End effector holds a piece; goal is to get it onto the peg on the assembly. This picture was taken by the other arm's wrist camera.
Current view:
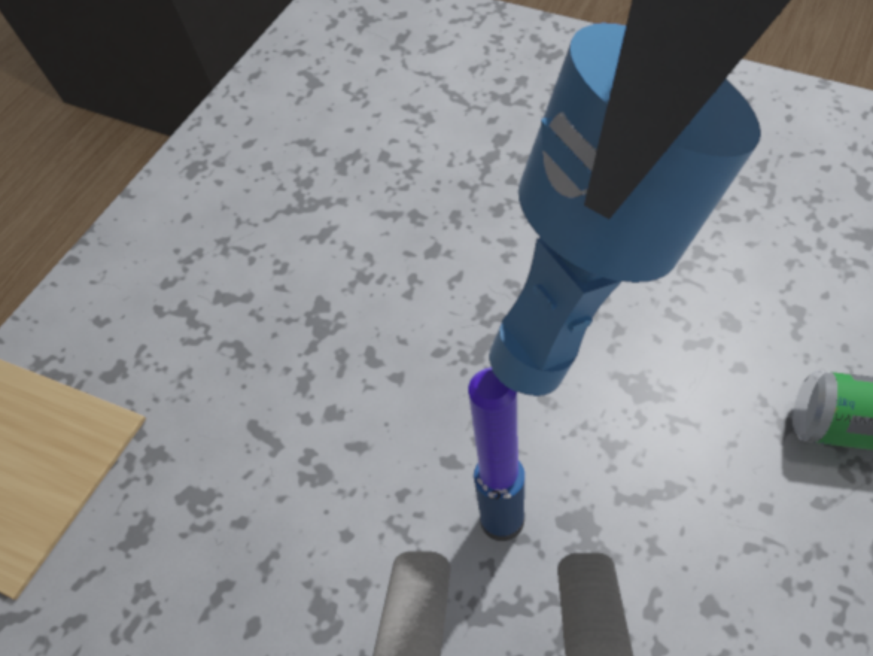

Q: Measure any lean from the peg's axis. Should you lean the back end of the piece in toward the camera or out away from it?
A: toward
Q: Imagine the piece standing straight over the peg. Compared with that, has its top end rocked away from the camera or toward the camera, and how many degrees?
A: Away from the camera, 7.5 degrees.
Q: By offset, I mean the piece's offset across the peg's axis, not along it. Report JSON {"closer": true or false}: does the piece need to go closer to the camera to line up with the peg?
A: {"closer": true}
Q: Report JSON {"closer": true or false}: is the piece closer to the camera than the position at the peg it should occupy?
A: {"closer": false}
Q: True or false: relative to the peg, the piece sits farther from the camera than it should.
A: True
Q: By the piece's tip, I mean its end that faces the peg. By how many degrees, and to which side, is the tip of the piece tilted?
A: 19.5° to the left
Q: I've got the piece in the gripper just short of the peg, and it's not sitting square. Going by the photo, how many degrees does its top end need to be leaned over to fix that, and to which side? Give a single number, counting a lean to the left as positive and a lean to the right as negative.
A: 19.5°
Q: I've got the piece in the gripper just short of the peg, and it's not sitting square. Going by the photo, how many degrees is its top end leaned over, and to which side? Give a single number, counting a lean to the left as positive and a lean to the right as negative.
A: -19.5°
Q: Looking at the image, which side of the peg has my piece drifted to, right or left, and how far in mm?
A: Right, 9.0 mm
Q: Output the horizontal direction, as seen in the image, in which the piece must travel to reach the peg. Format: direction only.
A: left
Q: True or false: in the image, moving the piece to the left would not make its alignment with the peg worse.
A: True
